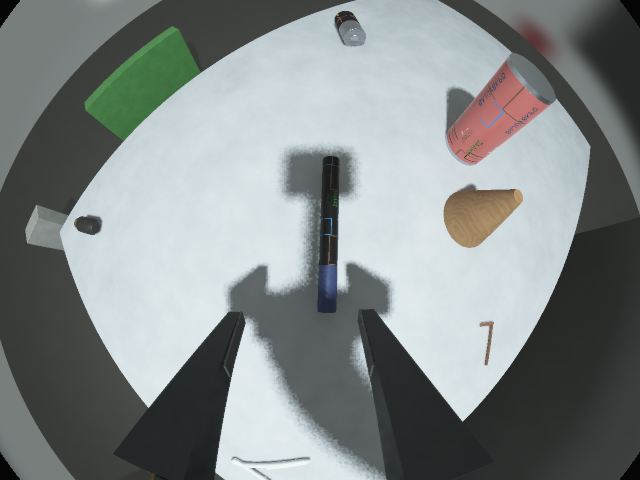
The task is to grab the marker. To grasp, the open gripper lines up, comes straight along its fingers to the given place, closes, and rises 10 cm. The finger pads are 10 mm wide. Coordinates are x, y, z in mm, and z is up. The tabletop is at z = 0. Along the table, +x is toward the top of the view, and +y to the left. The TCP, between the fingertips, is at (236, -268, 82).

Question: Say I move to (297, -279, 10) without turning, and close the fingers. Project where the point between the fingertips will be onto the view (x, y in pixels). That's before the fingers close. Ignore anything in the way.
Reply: (319, 232)

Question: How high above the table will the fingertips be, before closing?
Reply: 10 mm

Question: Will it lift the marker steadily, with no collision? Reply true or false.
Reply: true

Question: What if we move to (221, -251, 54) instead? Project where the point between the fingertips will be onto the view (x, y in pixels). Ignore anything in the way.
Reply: (277, 330)

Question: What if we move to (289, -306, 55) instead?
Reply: (358, 230)

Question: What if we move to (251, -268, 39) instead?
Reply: (304, 286)
